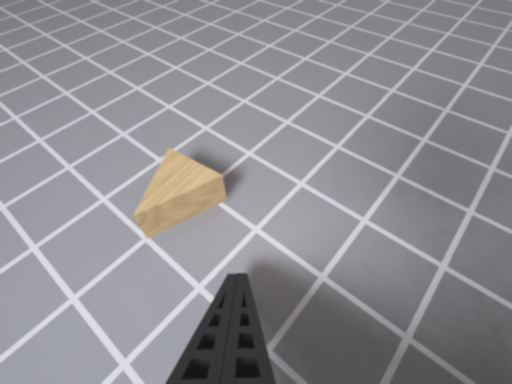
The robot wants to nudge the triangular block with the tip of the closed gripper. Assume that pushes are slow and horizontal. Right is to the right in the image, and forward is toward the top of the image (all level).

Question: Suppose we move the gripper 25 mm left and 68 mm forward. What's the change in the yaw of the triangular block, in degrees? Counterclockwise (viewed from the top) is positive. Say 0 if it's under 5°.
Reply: 53

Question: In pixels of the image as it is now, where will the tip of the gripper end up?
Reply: [198, 169]

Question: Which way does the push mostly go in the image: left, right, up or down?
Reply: up

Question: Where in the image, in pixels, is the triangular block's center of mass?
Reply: [180, 190]

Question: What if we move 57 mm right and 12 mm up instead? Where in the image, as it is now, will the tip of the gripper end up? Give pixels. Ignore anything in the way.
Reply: [388, 274]
